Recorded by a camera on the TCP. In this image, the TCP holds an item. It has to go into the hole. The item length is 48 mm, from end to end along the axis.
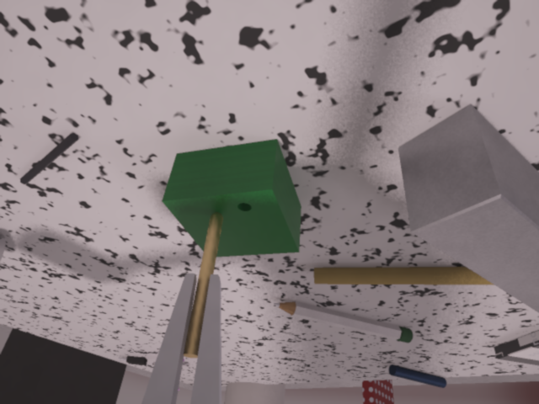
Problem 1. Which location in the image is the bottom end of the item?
(217, 213)
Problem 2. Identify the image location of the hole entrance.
(244, 207)
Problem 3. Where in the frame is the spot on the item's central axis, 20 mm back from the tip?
(207, 265)
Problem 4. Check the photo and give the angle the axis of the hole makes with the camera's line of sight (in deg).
55
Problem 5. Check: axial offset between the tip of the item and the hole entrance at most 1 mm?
yes
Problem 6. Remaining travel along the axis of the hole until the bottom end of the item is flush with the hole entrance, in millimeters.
0 mm
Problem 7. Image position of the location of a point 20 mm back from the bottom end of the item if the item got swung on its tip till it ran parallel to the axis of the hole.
(207, 265)
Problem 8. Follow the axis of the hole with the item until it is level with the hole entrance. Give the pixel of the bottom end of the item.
(217, 213)
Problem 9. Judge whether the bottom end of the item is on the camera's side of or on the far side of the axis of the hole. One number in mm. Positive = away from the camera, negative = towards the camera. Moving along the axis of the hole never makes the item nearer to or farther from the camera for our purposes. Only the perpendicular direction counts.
+6
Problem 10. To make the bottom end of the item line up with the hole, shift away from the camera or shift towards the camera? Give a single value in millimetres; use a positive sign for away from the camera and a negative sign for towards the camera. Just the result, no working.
-6
